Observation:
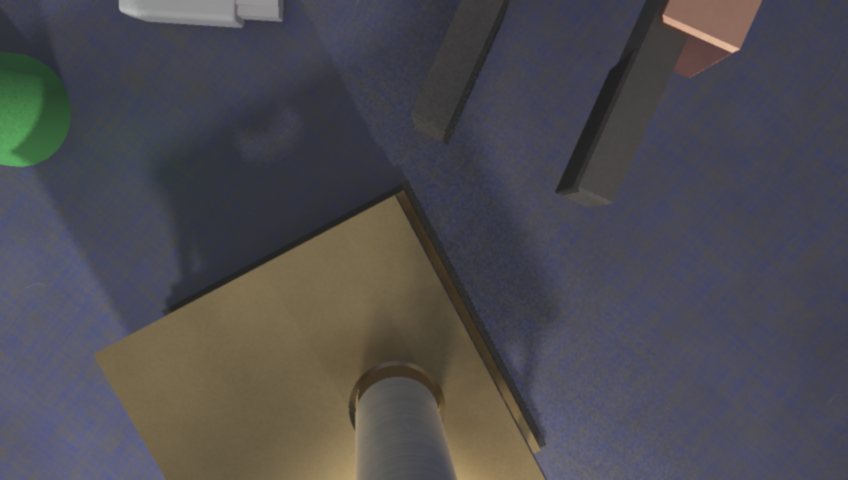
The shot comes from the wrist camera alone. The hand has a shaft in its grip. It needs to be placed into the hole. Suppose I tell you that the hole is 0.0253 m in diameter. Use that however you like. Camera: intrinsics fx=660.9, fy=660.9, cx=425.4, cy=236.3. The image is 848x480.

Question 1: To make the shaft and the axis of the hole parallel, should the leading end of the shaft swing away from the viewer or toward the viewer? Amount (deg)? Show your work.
Leading end at [396, 412]
30 mm back along its center line: [403, 466]
If it were straight, that would be at [388, 456]
The difference has a component of 7.5 px away from the viewer
At about 3.86 px/mm, that's 7.5 / 3.86 = 1.9 mm
Its tail end leans asin(1.9 / 30) = 4° that way, so its leading end points toward the viewer
=> Away, 4°

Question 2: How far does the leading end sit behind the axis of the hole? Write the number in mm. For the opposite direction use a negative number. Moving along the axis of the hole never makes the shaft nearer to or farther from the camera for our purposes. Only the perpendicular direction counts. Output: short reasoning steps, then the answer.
Leading end at [396, 412], hole at [397, 408]
Gap along the axis ≈ 2.7 mm
Pushed straight in, it lands at [397, 409]
Its miss has a component of 1.1 px away from the viewer
Scale that way ≈ 3.26 px/mm
Offset = 1.1 / 3.26 = 0.3 mm
=> 0.3

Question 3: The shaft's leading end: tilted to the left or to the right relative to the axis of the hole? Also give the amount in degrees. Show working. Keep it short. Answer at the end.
Leading end at [396, 412]
30 mm back along its center line: [403, 466]
If it were straight, that would be at [388, 456]
The difference has a component of 16.3 px to the right
At about 4.03 px/mm, that's 16.3 / 4.03 = 4.0 mm
Its tail end leans asin(4.0 / 30) = 8° that way, so its leading end points to the left
=> Left, 8°
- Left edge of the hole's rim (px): [355, 401]
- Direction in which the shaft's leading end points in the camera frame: [-0.10, -0.18, 0.98]
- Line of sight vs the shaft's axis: 26°
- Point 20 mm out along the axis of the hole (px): [392, 435]
